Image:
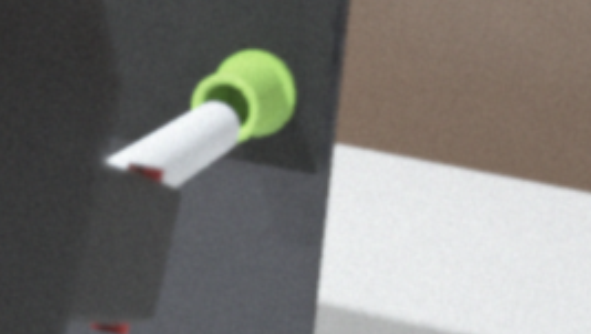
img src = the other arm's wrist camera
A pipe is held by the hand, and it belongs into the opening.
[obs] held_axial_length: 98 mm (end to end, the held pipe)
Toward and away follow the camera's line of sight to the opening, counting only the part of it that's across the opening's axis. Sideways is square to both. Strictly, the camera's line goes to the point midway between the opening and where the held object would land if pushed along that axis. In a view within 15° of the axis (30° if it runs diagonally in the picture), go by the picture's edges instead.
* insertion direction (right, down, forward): [0.39, -0.20, 0.90]
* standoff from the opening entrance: 15 mm
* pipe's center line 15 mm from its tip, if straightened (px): (186, 144)
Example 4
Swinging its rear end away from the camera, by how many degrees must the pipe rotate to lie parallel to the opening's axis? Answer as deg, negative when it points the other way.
1
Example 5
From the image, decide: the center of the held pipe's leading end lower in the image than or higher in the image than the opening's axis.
lower
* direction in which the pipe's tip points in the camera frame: [0.37, -0.20, 0.91]
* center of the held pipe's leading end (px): (215, 127)
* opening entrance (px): (225, 109)
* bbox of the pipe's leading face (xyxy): [191, 102, 239, 152]
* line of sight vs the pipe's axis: 24 degrees
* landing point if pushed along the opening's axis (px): (241, 112)
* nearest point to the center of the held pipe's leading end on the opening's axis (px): (197, 124)
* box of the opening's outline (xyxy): [201, 84, 249, 134]
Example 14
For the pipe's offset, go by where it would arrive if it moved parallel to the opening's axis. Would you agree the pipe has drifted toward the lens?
Yes
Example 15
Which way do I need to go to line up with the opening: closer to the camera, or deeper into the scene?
Deeper into the scene.
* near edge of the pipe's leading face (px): (236, 116)
